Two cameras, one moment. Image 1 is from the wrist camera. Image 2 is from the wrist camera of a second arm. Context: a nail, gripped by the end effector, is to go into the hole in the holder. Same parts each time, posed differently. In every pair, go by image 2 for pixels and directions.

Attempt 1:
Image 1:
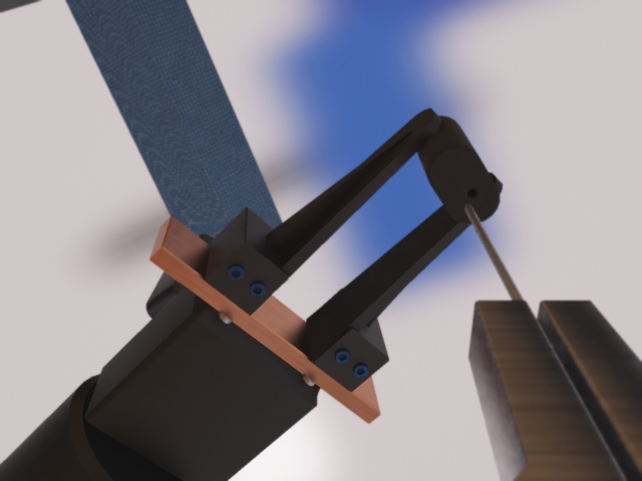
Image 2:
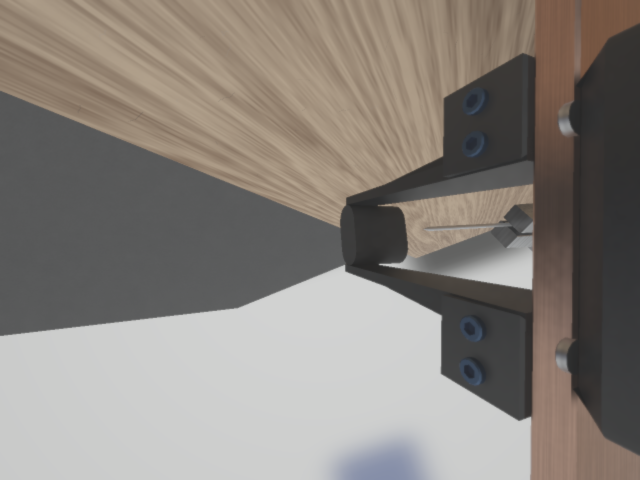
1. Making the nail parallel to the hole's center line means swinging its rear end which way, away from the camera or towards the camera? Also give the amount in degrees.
2° towards
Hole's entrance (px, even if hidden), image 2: (397, 241)
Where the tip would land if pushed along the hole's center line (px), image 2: (399, 229)
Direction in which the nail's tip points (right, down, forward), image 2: [-0.94, 0.05, -0.33]

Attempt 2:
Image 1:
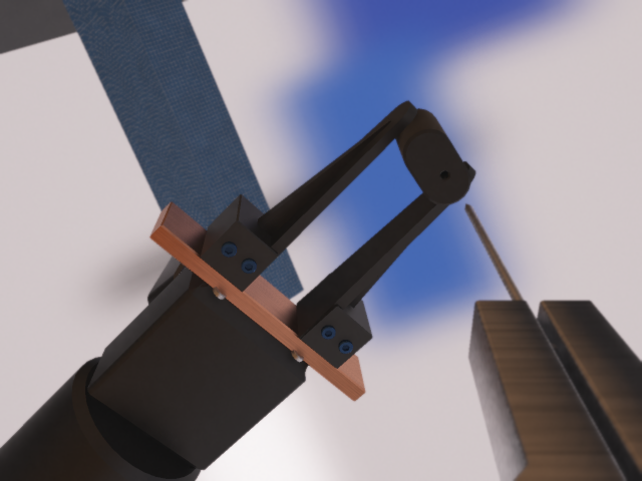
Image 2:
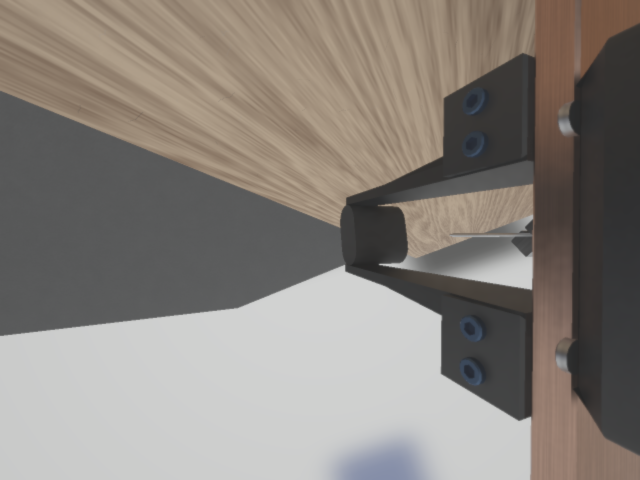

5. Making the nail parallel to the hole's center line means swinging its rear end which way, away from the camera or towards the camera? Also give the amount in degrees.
0°
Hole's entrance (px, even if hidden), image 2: (397, 241)
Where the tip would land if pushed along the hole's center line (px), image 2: (394, 235)
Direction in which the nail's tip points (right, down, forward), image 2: [-0.95, 0.00, -0.30]
